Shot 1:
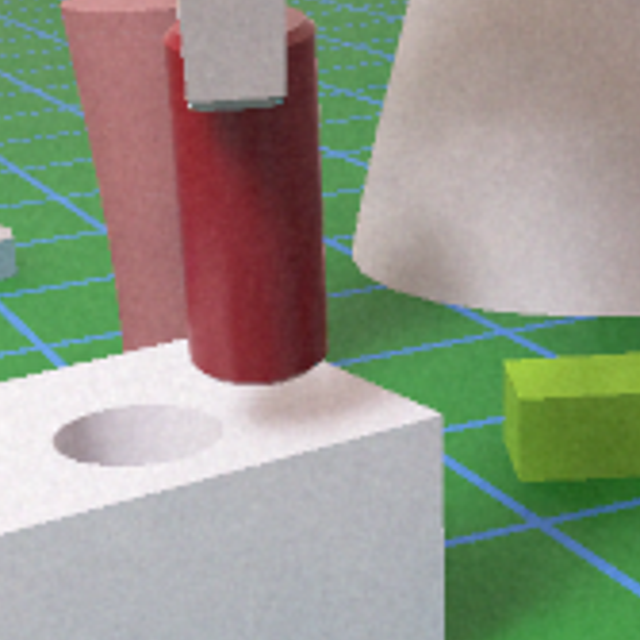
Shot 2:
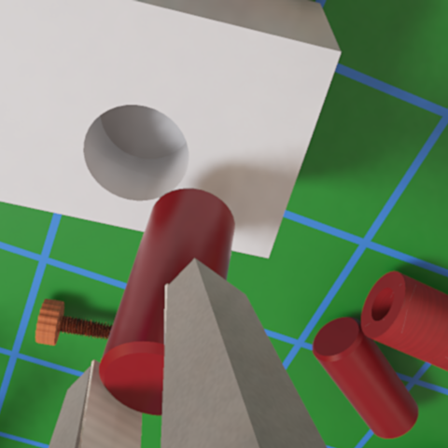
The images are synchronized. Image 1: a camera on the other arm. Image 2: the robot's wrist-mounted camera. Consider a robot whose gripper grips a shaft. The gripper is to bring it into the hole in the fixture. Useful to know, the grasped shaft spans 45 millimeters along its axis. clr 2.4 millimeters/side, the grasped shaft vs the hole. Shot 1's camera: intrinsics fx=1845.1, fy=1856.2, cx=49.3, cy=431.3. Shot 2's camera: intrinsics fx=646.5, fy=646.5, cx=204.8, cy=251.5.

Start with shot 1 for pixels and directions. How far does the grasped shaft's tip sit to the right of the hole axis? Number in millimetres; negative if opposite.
+16.7
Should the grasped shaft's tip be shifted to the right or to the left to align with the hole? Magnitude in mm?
left, 16.7 mm
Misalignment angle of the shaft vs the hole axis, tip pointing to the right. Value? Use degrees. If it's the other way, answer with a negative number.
+1
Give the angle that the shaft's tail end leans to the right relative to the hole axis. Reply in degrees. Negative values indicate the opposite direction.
-1
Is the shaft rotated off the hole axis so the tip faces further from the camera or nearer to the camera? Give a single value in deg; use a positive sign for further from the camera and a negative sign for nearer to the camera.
+8
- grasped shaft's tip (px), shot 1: [258, 358]
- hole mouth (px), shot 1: [137, 434]
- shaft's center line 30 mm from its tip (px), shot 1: [245, 140]
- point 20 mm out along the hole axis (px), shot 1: [126, 290]
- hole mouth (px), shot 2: [136, 154]
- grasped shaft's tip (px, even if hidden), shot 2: [193, 220]
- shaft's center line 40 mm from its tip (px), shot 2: [157, 362]
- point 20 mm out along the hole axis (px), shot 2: [122, 201]
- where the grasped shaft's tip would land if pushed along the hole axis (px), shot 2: [195, 198]
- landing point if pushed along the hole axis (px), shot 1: [262, 424]
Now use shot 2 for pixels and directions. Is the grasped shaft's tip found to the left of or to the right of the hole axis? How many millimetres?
right, 14.7 mm
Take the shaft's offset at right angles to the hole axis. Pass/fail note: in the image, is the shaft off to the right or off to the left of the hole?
Off to the right
